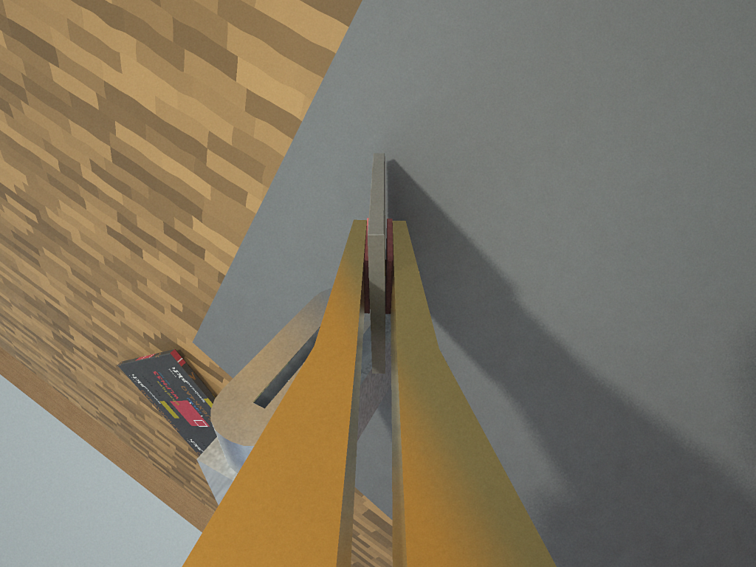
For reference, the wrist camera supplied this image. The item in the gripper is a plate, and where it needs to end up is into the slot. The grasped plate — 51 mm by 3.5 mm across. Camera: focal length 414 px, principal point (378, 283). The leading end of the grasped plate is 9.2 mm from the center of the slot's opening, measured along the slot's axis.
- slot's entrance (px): (311, 344)
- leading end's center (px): (379, 312)
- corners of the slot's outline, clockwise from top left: (347, 296), (356, 300), (264, 407), (253, 402)
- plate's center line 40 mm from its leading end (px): (377, 193)
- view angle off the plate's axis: 50°
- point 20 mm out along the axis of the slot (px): (306, 295)
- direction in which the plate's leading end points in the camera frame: [0.02, 0.81, 0.58]
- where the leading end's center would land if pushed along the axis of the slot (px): (379, 333)
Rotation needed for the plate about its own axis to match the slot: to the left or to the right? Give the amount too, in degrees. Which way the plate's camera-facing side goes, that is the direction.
left, 26°
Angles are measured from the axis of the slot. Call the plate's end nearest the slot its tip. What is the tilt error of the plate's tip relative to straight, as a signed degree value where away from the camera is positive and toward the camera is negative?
-2°
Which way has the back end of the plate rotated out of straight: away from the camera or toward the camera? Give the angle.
Away from the camera, 2°
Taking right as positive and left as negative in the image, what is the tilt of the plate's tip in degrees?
2°
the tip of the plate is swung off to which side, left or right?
right
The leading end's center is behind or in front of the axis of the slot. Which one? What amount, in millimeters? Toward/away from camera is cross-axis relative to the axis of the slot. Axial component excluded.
behind, 3 mm
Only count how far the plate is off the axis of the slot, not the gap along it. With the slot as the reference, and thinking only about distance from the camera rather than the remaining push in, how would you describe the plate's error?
Further from the camera than the target
